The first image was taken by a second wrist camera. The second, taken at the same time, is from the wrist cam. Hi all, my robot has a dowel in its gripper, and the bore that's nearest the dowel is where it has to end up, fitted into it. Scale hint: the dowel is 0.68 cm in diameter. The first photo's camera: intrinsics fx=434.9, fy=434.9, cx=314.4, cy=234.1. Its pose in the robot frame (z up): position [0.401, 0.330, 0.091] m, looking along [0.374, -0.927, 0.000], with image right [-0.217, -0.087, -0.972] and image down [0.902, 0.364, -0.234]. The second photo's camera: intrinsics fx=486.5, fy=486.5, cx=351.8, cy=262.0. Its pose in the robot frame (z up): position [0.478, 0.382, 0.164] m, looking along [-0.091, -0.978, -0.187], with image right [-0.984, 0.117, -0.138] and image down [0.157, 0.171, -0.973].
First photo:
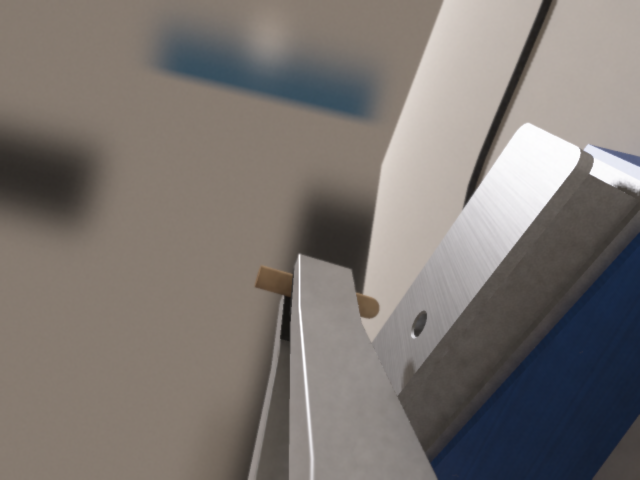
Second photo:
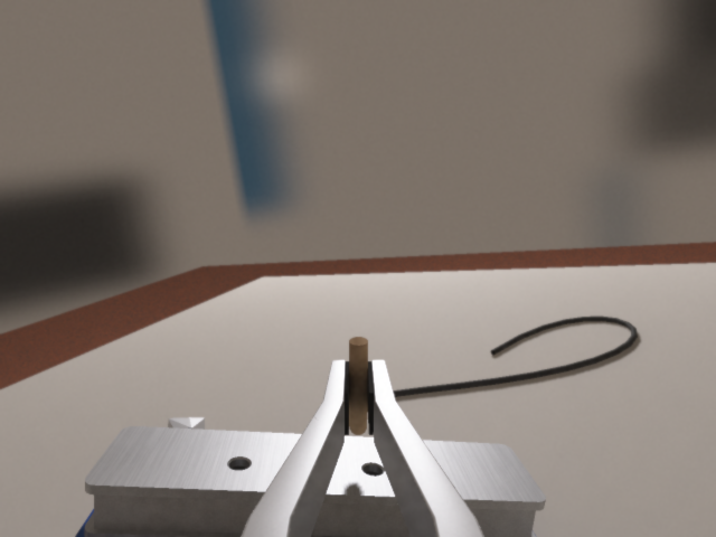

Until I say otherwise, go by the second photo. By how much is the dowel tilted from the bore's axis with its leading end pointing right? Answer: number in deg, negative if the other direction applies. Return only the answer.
4.7
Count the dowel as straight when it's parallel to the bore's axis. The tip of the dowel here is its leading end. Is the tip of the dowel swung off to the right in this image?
Yes.
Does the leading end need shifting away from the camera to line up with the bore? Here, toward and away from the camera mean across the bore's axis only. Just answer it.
No
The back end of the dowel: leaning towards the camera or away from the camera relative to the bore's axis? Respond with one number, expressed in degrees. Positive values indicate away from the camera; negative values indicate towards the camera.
-8.3
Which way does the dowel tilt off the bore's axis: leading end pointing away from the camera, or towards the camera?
Away
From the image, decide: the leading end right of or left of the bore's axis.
Left
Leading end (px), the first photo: (378, 310)
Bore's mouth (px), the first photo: (418, 324)
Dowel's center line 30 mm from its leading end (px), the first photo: (286, 284)
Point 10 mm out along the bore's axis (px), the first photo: (388, 310)
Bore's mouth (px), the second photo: (372, 469)
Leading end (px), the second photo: (358, 433)
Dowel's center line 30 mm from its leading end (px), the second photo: (358, 363)
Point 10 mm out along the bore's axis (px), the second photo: (375, 444)
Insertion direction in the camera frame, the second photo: [-0.10, 0.98, 0.17]
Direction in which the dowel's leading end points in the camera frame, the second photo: [0.00, 0.95, 0.30]
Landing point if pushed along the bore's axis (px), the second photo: (355, 456)
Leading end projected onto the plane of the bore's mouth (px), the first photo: (406, 323)
